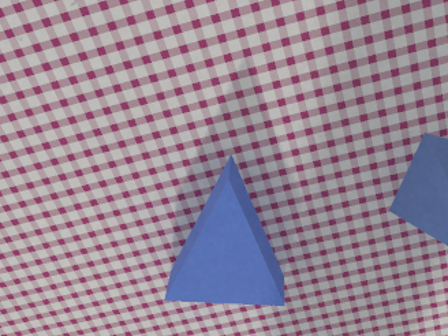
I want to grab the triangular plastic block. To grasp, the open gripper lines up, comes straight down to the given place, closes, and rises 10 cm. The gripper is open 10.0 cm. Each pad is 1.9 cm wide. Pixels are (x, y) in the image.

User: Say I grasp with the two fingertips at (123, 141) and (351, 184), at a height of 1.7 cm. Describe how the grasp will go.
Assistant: It's held firmly, and lifts cleanly.
